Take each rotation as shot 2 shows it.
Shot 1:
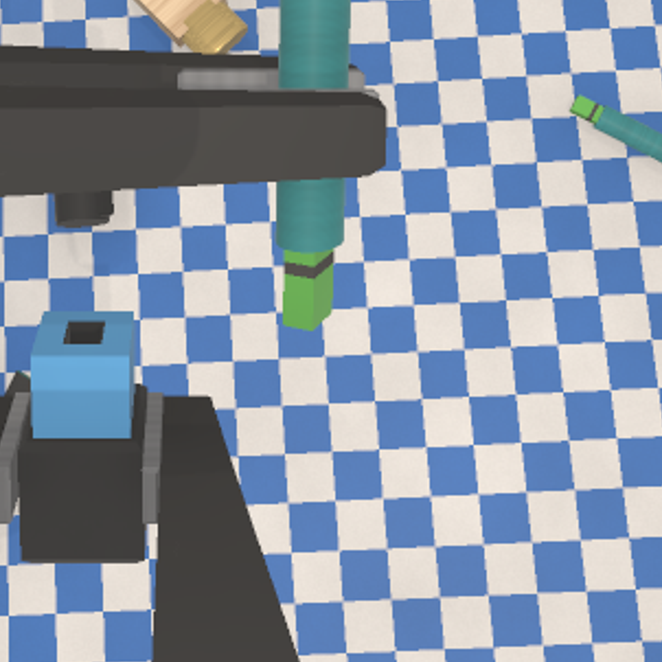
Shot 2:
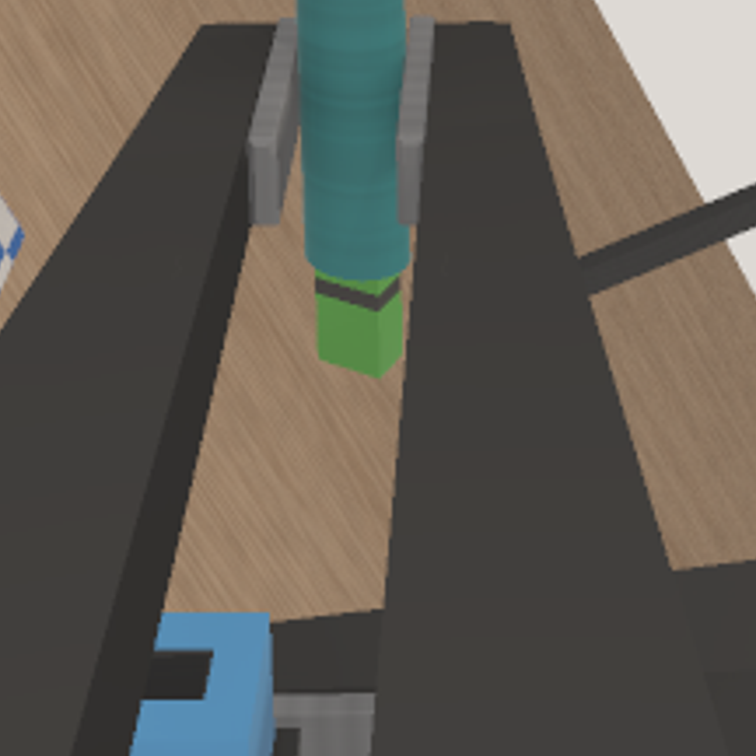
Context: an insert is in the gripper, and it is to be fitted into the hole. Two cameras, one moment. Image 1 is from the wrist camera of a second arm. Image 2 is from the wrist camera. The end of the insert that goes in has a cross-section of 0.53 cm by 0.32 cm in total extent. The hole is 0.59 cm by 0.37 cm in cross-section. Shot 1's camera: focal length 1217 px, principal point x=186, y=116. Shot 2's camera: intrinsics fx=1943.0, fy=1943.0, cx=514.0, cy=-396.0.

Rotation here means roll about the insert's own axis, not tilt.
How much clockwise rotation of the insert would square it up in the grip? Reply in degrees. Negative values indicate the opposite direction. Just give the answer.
-27.9

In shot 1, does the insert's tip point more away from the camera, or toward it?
Away
